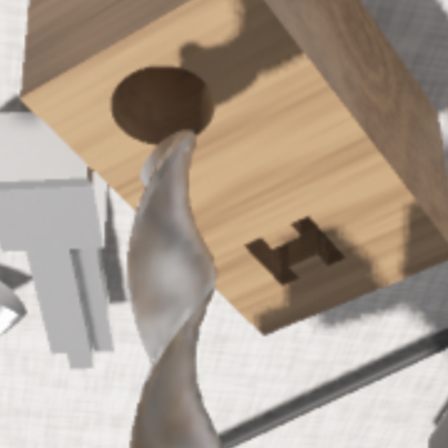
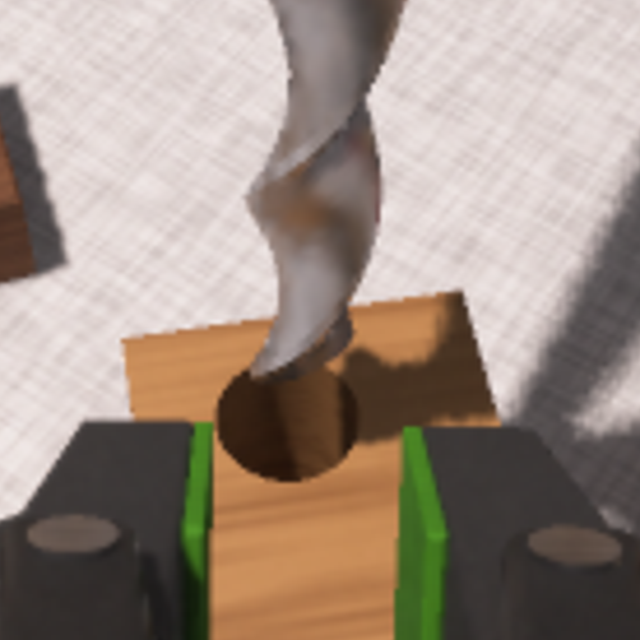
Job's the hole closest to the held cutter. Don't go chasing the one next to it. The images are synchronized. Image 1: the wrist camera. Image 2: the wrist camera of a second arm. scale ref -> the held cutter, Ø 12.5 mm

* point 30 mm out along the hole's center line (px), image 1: (161, 259)
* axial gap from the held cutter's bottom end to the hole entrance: 12.2 mm
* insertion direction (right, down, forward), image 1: [0.00, -0.86, 0.52]
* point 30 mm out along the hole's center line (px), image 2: (289, 254)
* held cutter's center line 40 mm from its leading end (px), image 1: (176, 384)
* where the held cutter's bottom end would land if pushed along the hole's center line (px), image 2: (300, 411)
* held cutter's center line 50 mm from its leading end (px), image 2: (326, 12)
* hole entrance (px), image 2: (287, 418)
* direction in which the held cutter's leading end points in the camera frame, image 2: [0.01, 0.56, 0.83]
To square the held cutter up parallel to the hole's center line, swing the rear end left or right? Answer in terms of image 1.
left
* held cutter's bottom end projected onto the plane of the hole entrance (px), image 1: (168, 99)
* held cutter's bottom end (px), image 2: (302, 350)
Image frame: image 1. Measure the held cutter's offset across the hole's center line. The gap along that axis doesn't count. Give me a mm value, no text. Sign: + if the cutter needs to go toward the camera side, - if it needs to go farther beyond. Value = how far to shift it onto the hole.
-1.4
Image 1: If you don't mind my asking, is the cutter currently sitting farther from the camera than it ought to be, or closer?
closer
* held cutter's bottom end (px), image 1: (168, 158)
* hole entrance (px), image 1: (162, 106)
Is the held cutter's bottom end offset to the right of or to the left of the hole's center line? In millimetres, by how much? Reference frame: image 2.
right, 1.4 mm
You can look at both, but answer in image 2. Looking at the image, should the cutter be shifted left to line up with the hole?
Yes
